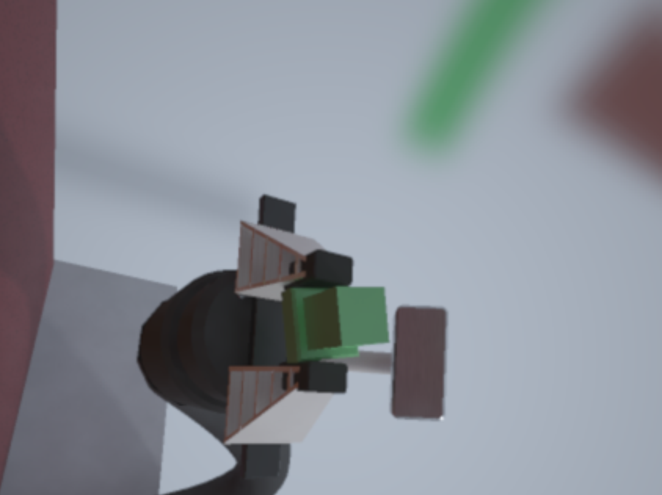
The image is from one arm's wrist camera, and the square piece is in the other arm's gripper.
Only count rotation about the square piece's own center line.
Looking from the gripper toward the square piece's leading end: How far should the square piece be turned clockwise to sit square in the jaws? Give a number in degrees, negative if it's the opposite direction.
-10
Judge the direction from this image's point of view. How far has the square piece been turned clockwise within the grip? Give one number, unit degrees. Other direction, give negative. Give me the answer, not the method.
-10
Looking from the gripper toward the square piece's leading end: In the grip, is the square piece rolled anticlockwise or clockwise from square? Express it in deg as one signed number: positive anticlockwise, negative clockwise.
-10
